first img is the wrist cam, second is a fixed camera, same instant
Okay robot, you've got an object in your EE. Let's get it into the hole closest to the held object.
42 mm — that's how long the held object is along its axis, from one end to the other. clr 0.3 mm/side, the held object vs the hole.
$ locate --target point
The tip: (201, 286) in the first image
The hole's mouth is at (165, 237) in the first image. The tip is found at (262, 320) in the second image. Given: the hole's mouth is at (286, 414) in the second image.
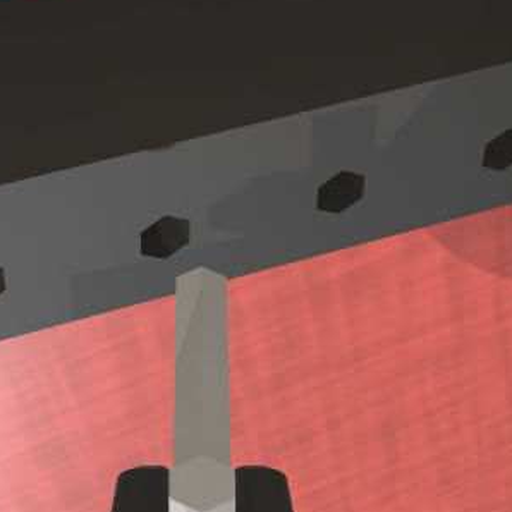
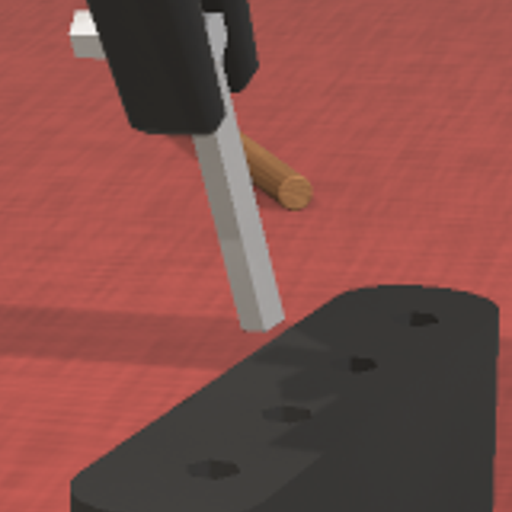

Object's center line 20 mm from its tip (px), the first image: (201, 426)
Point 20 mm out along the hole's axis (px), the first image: (232, 364)
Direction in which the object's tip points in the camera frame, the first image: [0.01, -0.62, 0.79]
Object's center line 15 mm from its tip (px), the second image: (236, 216)
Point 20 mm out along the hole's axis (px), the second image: (288, 253)
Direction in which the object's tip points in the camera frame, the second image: [0.21, 0.80, 0.57]
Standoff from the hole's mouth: 0.0114 m
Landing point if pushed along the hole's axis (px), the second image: (261, 411)
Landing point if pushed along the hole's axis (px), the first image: (163, 216)
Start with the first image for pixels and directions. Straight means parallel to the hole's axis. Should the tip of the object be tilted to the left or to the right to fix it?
The tip should be tilted to the left.
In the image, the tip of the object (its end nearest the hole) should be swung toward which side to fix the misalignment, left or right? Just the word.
left
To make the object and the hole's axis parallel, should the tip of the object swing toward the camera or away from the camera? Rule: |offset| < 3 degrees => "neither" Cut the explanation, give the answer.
Toward
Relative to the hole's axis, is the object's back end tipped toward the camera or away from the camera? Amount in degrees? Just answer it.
11 degrees toward
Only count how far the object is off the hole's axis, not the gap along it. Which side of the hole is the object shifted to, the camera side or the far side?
The camera side, 3.1 mm.
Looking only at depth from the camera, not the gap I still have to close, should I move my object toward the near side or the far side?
Toward the far side.
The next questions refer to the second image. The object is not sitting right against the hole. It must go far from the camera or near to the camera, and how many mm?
Near to the camera, by 1.1 mm.
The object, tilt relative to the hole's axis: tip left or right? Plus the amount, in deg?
12 degrees right
